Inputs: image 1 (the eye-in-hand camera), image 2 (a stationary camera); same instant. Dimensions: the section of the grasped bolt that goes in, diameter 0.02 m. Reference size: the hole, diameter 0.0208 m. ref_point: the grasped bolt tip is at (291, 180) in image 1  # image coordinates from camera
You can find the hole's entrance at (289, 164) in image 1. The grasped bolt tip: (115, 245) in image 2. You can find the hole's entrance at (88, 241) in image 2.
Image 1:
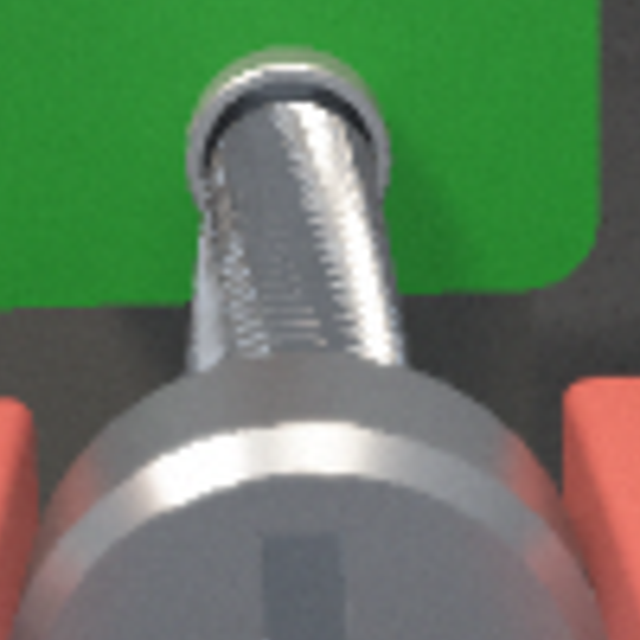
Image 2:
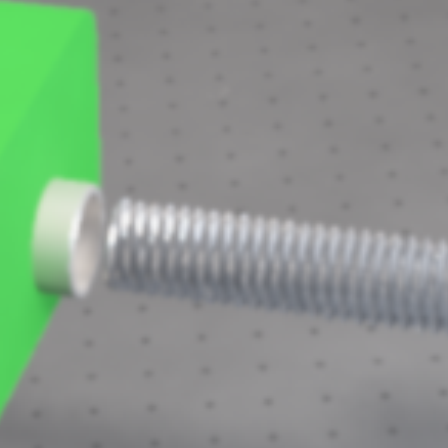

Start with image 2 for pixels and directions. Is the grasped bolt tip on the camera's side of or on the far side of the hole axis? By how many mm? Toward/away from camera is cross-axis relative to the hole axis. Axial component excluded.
Far side, 0.1 mm
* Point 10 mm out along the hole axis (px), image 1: (290, 190)
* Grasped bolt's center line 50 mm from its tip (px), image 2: (345, 275)
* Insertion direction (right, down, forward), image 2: [-0.94, -0.17, 0.29]
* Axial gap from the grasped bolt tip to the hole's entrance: 6.1 mm
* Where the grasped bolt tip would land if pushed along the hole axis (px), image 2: (88, 241)
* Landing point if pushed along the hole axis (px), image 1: (290, 164)
